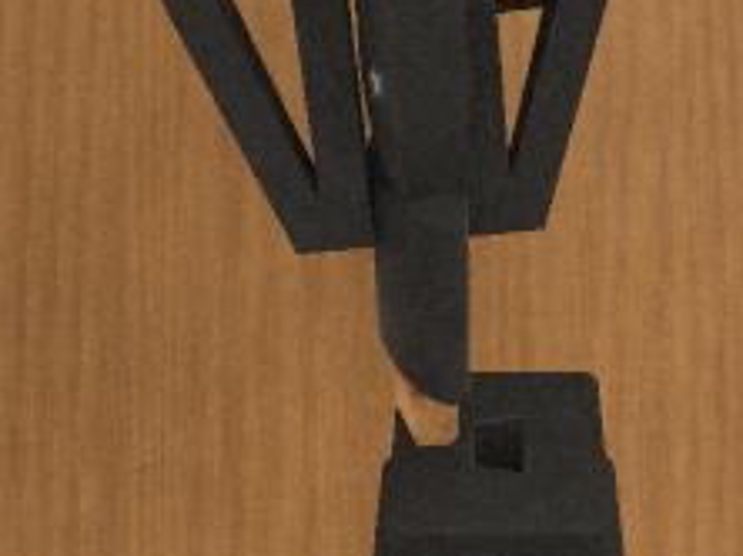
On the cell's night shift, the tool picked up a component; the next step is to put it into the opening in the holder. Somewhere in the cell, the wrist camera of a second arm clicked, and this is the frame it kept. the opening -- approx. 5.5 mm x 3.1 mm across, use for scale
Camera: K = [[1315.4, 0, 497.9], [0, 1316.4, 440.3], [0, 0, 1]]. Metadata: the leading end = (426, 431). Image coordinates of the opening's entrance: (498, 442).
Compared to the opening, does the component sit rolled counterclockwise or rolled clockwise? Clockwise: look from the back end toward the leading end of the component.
Counterclockwise

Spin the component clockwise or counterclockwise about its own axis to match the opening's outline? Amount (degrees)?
Clockwise, 20 deg

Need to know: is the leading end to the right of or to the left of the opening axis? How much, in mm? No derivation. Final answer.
Left, 4.4 mm

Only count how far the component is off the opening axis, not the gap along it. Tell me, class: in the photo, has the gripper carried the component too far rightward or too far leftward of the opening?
It has carried it too far leftward.

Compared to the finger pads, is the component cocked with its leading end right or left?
Left

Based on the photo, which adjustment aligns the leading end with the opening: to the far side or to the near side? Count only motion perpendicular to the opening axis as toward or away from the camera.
Far side

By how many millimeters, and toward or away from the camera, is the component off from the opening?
1.6 mm toward the camera.
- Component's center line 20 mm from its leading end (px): (413, 116)
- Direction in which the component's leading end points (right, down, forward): [0.00, 0.78, 0.62]
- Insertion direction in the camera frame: [0.00, 0.78, 0.62]
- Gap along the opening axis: 2.3 mm
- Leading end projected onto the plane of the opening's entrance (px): (427, 460)
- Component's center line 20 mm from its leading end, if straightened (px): (412, 116)
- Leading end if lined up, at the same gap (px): (498, 413)
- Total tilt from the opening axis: 0 deg
